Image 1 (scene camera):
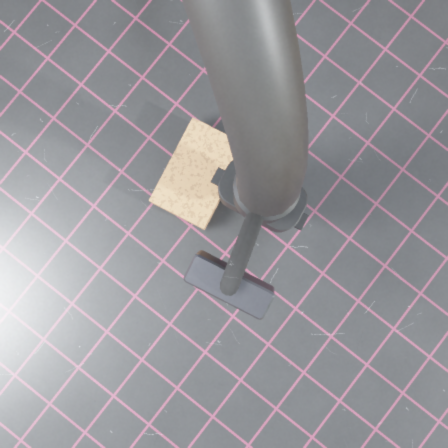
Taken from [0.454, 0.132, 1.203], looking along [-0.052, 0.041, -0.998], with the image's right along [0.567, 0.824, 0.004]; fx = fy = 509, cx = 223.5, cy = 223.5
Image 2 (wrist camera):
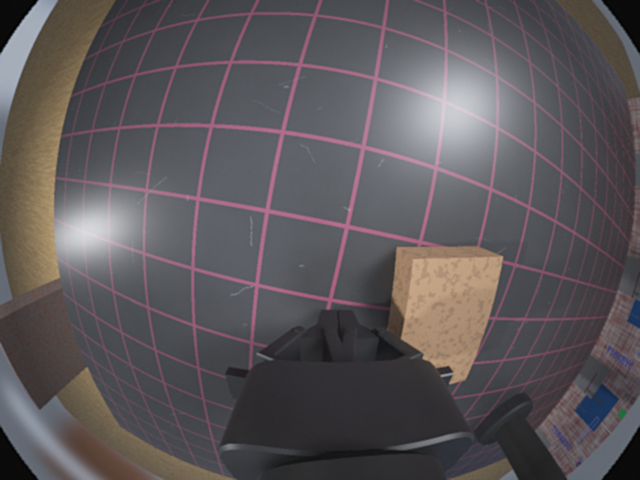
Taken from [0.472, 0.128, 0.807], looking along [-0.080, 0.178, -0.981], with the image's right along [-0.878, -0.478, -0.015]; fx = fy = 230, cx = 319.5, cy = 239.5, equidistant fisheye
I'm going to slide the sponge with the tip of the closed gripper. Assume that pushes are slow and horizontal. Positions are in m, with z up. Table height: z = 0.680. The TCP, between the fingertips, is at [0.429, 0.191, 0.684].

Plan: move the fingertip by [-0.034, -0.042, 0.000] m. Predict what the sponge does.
It slides, and turns clockwise by about 25° (seen from above).

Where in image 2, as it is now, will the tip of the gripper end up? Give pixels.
[417, 288]

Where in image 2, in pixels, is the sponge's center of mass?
[438, 323]

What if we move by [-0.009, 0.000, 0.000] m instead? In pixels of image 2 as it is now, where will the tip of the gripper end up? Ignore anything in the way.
[349, 327]
